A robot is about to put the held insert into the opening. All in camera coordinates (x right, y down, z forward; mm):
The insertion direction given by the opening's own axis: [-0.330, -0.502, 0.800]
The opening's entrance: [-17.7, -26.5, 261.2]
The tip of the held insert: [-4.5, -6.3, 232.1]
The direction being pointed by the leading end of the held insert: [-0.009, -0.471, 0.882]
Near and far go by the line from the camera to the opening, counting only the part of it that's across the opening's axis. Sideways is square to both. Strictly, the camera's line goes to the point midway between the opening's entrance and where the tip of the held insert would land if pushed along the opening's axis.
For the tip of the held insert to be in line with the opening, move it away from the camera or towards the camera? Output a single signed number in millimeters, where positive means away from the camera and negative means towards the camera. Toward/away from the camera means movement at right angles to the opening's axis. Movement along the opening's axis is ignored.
-2.0
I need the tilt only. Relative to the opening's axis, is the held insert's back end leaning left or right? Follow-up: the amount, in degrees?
15° left
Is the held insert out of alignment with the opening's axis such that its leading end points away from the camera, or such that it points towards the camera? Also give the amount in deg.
13° away
